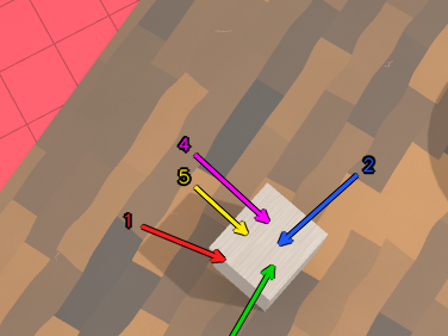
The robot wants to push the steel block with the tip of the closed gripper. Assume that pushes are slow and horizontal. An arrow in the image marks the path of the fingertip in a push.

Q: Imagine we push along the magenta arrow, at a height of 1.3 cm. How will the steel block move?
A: It slides, and turns clockwise by about 30° (seen from above).
